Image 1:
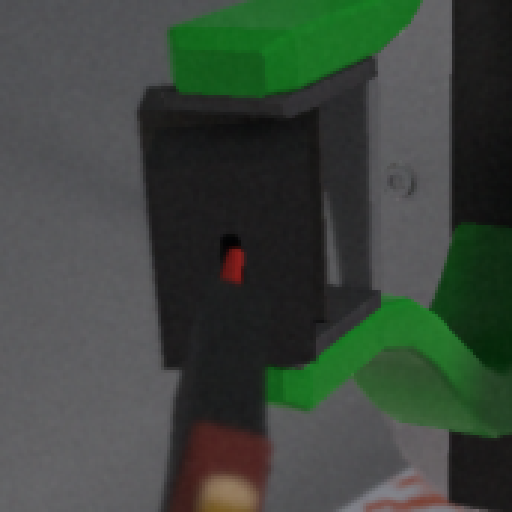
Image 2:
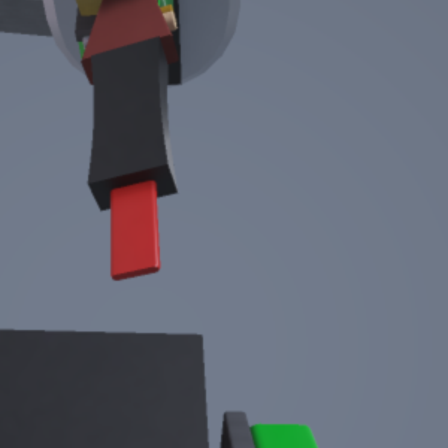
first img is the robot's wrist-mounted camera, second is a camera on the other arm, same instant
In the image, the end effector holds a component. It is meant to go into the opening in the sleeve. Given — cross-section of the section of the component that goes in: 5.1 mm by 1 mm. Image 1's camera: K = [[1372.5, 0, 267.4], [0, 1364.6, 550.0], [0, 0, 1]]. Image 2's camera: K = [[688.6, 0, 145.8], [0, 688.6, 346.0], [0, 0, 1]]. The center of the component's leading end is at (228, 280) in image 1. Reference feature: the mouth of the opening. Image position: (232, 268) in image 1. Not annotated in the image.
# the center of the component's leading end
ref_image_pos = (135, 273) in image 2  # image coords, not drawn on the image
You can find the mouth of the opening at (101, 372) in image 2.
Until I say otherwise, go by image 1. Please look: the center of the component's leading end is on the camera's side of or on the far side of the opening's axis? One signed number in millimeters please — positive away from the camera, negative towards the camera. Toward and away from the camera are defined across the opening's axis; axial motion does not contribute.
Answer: -3
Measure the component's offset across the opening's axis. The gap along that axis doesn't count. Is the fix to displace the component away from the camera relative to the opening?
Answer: Yes
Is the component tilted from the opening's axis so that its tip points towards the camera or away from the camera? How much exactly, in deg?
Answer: towards, 1.7°
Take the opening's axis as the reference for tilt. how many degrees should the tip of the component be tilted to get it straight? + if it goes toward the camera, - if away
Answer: -1.7°
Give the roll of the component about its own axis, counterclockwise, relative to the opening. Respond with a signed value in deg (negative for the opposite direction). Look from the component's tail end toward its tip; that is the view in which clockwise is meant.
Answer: -18.6
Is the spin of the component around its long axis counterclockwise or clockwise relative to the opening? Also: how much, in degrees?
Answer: clockwise, 18.6°
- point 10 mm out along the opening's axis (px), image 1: (228, 312)
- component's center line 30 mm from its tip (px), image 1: (208, 484)
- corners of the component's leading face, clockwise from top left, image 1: (229, 245), (244, 249), (226, 313), (212, 310)
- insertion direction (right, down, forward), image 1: [0.01, -0.50, 0.87]
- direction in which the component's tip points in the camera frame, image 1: [0.01, -0.52, 0.85]
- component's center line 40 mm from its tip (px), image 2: (129, 39)
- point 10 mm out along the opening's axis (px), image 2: (105, 285)
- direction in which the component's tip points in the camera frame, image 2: [0.03, 0.83, -0.56]
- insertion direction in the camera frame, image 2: [0.00, 0.83, -0.56]
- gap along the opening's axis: 11 mm
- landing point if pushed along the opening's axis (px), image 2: (134, 371)
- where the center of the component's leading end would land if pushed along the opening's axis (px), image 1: (233, 232)
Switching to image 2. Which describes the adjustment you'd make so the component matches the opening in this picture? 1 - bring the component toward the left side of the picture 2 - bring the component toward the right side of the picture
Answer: 1
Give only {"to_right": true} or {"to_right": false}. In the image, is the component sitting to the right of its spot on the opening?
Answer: {"to_right": true}
